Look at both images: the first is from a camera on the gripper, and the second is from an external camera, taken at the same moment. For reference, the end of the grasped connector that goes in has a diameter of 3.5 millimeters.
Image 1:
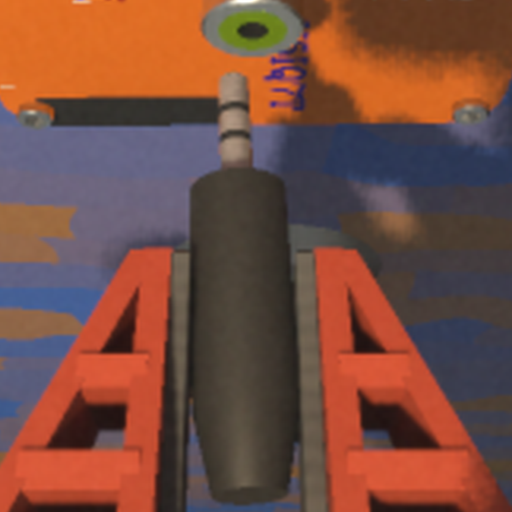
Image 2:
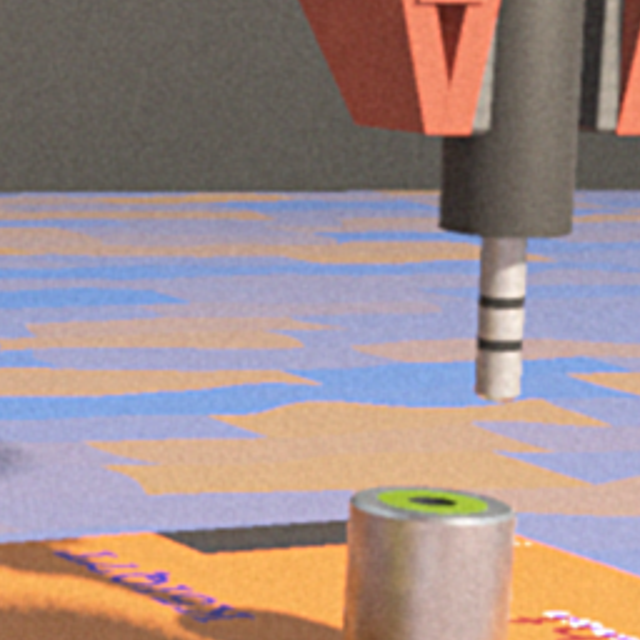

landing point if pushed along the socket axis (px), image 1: (233,11)
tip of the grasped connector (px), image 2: (496,398)
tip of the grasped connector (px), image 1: (233,77)
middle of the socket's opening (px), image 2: (432,501)
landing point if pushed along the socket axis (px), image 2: (489,511)
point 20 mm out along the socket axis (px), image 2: (447,263)
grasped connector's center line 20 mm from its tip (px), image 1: (240,245)
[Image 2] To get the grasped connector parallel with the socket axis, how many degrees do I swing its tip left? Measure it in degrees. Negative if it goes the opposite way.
1
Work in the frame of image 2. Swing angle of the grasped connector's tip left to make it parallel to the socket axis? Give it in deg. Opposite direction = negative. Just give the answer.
1
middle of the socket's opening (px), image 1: (252,30)
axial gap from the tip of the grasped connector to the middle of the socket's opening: 0.94 cm
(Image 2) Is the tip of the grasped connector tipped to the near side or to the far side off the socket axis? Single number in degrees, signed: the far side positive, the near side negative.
3
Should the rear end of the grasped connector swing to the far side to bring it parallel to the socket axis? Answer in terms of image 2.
yes
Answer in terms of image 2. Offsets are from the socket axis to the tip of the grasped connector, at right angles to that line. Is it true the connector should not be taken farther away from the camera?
No
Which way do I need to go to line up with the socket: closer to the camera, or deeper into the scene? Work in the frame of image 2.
Deeper into the scene.
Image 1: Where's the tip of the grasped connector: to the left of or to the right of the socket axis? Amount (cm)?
0.24 cm left
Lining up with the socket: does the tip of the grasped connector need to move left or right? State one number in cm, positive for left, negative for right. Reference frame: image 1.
-0.24
